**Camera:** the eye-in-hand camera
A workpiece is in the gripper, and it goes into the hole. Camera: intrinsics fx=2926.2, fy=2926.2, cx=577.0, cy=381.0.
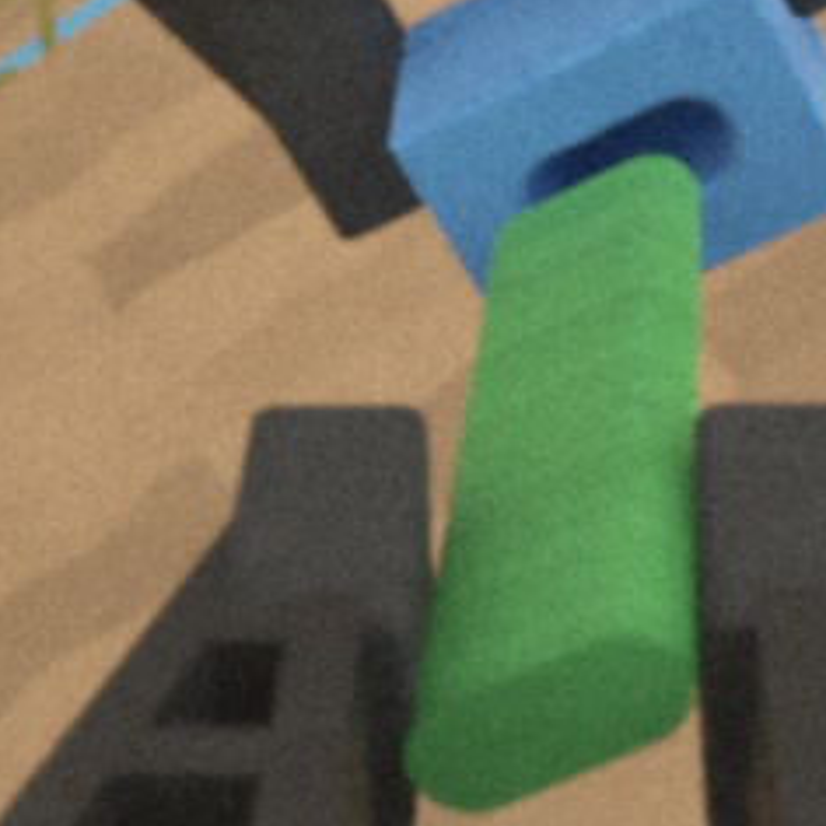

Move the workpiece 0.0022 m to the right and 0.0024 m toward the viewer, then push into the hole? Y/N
No. Tilt the workpiece's tail end 2 degrees to the right and 3 degrees away from the viewer, pivoting on its tip. Then make that move, and slide it straight in.
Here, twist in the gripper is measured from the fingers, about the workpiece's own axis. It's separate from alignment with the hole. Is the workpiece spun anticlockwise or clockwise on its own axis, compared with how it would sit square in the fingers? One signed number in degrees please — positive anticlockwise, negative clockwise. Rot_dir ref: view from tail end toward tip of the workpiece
27
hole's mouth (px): [629, 173]
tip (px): [597, 226]
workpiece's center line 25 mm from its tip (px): [582, 381]
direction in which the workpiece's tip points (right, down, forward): [0.04, -0.42, 0.90]
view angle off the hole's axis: 24 degrees
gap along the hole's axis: 0.0033 m
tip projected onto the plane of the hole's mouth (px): [597, 206]
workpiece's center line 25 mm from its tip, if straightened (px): [597, 400]
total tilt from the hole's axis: 4 degrees
